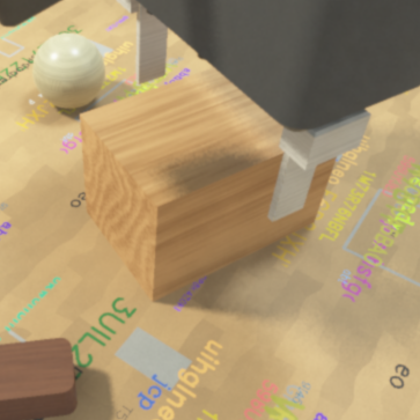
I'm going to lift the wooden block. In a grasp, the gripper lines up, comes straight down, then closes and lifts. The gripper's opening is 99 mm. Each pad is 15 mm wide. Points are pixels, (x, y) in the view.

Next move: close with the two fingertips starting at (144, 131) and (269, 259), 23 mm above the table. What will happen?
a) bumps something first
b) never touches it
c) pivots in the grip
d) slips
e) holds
e
